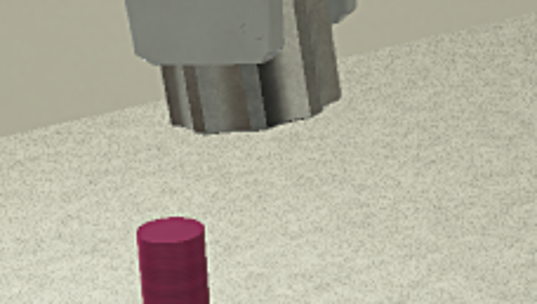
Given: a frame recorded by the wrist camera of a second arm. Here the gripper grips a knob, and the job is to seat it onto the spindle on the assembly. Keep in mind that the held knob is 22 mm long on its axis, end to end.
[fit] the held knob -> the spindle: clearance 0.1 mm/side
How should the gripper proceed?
Tilt the knob's back end 5 deg right, pivoting on its leading end. Move the knob 11.5 mm left and 9.6 mm closer to the camera. Then slide it straight on.
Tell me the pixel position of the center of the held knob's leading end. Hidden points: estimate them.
[255, 108]
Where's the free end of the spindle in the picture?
[170, 229]
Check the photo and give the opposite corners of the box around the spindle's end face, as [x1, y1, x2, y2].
[136, 217, 204, 243]
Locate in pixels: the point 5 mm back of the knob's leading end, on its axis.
[248, 69]
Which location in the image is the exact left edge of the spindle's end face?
[136, 232]
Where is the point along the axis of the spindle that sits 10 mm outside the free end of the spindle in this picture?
[163, 150]
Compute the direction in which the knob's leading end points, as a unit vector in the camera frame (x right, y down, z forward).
[0.17, 0.96, 0.22]
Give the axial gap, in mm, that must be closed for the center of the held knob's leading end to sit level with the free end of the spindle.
11.5 mm
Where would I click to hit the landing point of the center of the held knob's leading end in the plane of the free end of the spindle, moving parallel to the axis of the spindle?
[260, 195]
